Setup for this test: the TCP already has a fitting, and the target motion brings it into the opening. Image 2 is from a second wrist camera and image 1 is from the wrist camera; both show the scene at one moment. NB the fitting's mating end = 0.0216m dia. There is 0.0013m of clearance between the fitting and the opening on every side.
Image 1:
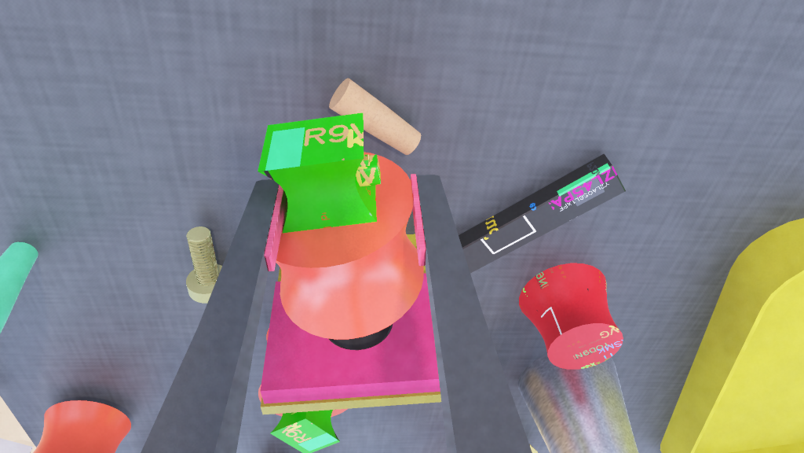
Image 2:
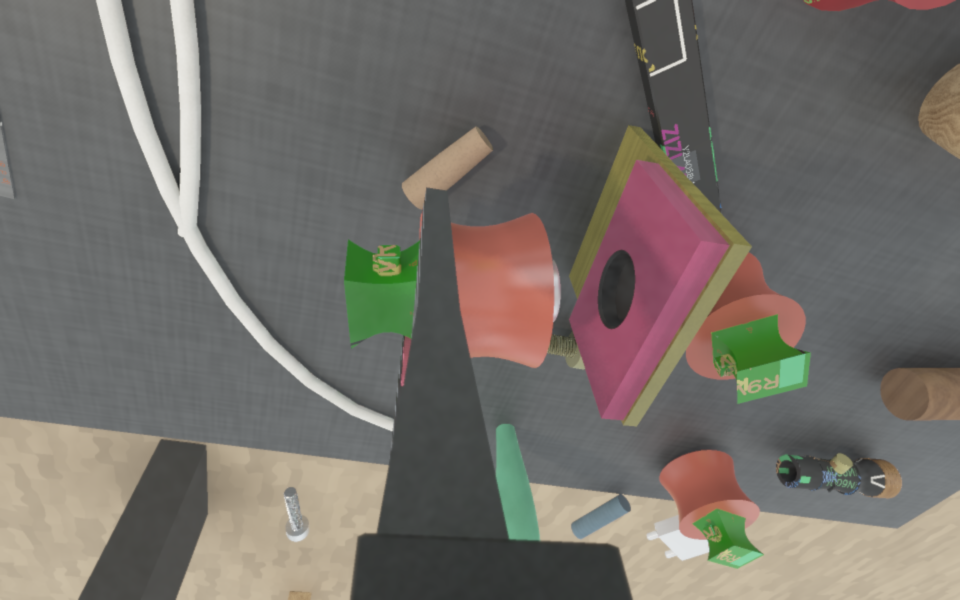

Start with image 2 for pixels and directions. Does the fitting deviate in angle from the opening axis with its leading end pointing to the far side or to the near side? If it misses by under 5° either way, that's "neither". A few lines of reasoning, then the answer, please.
If it were straight, the fitting would be seen about 72° from end-on
It's seen about 72° from end-on
Its back end leans 72 - 72 = 0°
So: neither

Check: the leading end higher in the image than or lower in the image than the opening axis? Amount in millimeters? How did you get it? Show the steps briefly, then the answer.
Leading end at (549, 290), opening at (615, 289)
Gap along the axis ≈ 23.5 mm
Pushed straight in, it lands at (619, 299)
Its miss has a component of 9.2 px toward the bottom of the picture
Scale that way ≈ 3.1 px/mm
Offset = 9.2 / 3.1 = 3.0 mm
So: 3.0 mm lower

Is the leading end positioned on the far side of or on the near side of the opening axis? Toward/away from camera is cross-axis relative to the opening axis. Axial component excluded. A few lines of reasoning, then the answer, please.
Image 2: leading end at (549, 290), opening at (615, 289)
Image 1: leading end at (354, 288), opening at (357, 320)
Let g be the gap along the axis, d the offset away from image 2's camera, and s the offset downward in image 2
s ≈ 3.0 mm
In image 2 it looks 19.3 mm out along the axis: 0.9 g + 0.43 d = 19.3
In image 1 it looks -0.2 mm across the axis (right is positive): -0.53 d - 0.85 s = -0.2
Solving: g = 23.6 mm, d = -4.4 mm
So: near side

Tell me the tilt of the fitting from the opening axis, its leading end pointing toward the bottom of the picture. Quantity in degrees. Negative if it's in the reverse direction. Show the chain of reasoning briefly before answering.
Leading end at (549, 290)
50 mm back along its center line: (386, 293)
If it were straight, that would be at (387, 269)
The difference has a component of 24.3 px toward the bottom of the picture
At about 3.38 px/mm, that's 24.3 / 3.38 = 7.2 mm
Its back end leans asin(7.2 / 50) = 8° that way, so its leading end points toward the top of the picture
So: -8
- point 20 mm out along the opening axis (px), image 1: (355, 283)
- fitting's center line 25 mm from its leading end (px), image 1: (340, 237)
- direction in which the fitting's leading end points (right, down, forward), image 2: [0.99, -0.02, 0.15]
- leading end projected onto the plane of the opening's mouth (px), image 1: (358, 332)
